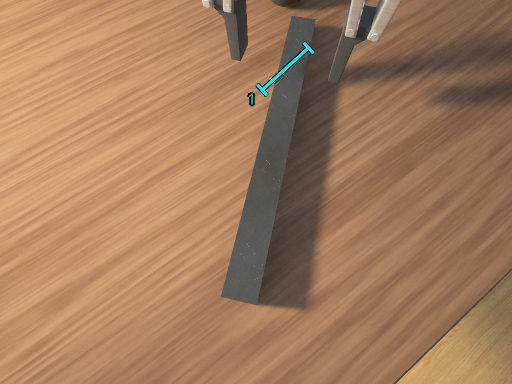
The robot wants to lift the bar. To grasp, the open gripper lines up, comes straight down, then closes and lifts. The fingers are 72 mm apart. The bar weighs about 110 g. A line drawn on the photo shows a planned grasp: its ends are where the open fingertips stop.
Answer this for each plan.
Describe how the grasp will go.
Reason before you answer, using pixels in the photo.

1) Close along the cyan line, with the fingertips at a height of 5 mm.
Open fingertips: (262, 89) and (308, 47)
Way in: a finger hits the bar at (302, 32).
Answer: A finger hits the bar on the way in.
